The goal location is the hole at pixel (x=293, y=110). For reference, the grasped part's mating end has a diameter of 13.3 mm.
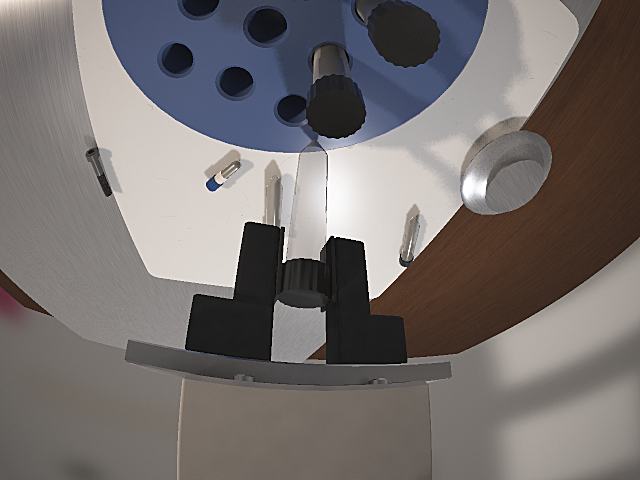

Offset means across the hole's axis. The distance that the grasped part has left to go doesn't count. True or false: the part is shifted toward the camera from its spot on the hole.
False
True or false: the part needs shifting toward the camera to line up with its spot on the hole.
True
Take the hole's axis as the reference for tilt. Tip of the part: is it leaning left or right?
Right.
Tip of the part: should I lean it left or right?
Left.
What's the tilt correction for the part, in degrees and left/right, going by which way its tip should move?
2° left
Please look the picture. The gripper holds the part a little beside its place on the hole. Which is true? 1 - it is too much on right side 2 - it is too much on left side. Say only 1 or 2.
1
